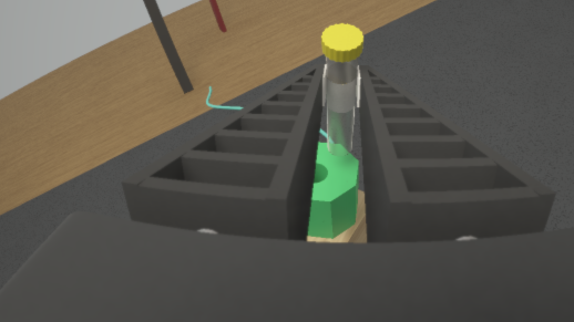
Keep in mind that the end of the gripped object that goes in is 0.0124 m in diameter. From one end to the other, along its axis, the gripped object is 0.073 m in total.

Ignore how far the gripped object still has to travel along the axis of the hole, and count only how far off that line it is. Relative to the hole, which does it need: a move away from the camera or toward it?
toward
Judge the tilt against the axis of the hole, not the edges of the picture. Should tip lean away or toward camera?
toward
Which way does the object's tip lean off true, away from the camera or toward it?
Away
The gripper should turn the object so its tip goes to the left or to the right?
So the tip goes to the right.
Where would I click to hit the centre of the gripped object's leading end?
[339, 147]
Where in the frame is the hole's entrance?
[315, 172]
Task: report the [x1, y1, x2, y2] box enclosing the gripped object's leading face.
[328, 138, 350, 156]
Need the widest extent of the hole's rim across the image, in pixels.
25
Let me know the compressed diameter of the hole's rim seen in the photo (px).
20
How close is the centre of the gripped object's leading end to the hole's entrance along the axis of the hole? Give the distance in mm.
13.9 mm
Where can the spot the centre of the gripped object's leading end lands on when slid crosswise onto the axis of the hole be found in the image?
[313, 156]
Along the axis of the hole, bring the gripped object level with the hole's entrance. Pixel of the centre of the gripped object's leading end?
[340, 164]
